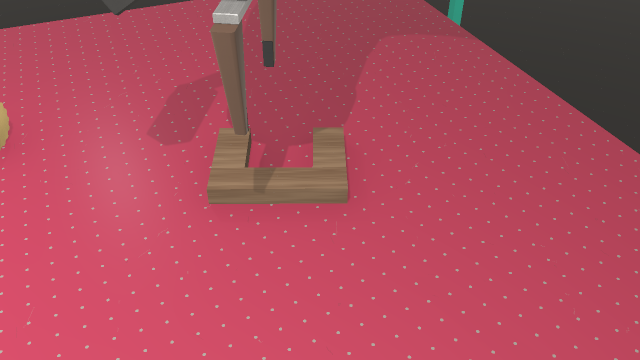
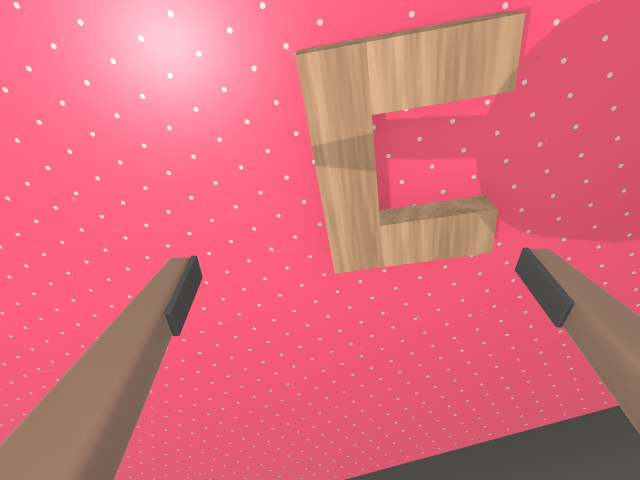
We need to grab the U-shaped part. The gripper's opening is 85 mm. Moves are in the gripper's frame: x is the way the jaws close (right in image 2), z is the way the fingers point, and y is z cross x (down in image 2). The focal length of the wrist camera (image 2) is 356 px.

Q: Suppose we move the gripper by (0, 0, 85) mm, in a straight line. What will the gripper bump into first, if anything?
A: Nothing

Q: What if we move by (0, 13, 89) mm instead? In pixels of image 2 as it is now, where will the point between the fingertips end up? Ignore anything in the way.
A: (339, 171)
